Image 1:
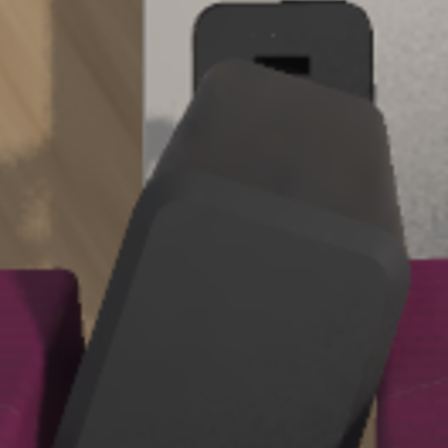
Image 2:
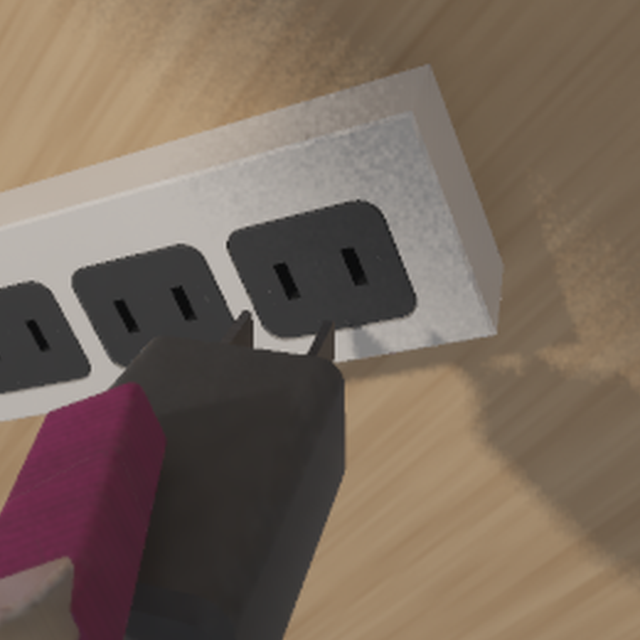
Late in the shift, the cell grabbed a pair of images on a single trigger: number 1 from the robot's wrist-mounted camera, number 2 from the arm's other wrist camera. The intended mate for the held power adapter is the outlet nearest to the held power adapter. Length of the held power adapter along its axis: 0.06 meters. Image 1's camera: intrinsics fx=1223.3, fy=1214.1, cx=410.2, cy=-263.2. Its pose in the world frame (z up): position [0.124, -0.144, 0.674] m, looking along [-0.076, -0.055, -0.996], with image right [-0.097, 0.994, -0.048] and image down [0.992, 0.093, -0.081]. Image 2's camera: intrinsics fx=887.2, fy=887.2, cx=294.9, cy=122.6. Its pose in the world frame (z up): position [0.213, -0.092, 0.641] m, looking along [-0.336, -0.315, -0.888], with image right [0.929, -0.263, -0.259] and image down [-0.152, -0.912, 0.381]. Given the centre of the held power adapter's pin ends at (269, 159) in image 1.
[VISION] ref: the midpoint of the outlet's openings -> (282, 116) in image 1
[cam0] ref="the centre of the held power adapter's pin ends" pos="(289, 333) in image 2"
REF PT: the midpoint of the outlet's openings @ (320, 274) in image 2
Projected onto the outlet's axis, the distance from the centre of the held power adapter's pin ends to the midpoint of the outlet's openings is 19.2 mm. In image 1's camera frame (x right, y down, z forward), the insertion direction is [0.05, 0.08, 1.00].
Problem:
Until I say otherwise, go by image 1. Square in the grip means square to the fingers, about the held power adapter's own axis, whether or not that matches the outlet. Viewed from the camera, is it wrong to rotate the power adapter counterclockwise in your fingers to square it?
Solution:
No
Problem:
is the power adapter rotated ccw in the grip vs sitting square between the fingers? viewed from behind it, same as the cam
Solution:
no
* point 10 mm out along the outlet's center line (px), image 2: (305, 307)
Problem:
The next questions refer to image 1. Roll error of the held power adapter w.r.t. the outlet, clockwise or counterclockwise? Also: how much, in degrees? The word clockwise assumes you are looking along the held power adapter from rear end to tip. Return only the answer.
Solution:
clockwise, 19°
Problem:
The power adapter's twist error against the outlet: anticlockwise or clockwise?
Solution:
The twist error is clockwise.
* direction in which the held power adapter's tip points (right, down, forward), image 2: [0.29, -0.28, 0.92]
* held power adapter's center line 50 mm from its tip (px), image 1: (232, 348)
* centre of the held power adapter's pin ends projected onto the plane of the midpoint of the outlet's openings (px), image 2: (319, 266)
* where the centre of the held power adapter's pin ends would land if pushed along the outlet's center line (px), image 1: (294, 119)
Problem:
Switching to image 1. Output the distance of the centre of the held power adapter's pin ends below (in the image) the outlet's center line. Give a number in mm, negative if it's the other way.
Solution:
0
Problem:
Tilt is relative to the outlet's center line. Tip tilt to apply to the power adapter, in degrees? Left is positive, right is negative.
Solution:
-6°
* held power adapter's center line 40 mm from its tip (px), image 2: (180, 516)
